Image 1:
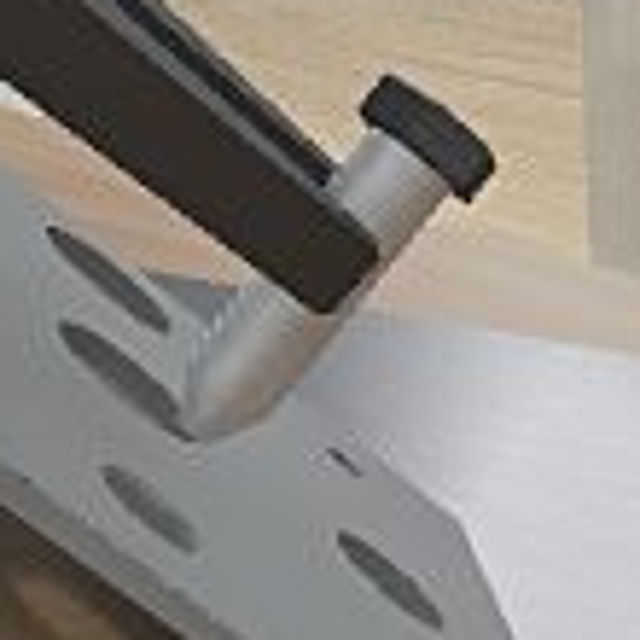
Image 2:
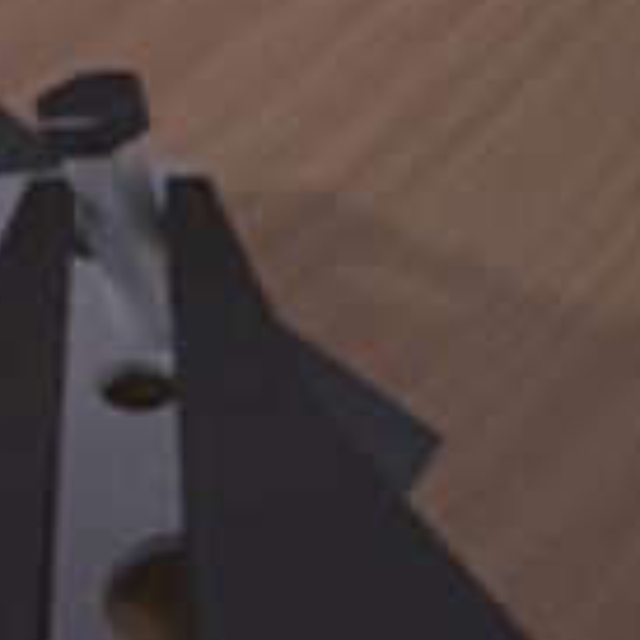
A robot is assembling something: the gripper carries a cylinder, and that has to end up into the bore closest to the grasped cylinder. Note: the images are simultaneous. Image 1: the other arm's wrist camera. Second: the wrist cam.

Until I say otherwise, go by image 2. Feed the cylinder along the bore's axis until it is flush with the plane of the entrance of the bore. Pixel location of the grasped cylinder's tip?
(162, 392)
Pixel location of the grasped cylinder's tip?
(160, 344)
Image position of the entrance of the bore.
(141, 380)
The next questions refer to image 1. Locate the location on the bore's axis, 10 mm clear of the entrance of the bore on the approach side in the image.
(211, 445)
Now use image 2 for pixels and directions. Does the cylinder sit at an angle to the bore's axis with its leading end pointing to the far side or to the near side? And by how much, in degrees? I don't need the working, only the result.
0 degrees
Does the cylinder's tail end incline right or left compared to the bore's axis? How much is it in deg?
11 degrees left
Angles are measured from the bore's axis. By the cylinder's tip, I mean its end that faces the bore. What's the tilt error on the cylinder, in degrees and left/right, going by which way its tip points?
11° right
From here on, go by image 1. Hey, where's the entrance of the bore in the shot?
(154, 510)
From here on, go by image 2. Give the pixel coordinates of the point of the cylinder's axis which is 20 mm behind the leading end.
(130, 242)
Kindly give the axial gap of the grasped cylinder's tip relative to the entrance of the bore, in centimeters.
1.02
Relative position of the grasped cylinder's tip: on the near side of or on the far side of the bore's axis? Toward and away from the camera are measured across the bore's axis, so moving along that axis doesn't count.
near side
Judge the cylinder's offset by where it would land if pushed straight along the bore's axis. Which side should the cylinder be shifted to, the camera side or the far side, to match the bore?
The far side, 3.1 mm.
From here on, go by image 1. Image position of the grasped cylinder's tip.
(190, 434)
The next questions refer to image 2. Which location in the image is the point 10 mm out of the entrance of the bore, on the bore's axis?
(138, 333)
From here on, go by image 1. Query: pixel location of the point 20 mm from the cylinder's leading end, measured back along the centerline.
(303, 293)
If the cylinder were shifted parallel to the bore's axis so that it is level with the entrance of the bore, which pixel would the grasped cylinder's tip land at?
(132, 502)
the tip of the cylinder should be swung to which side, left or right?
left
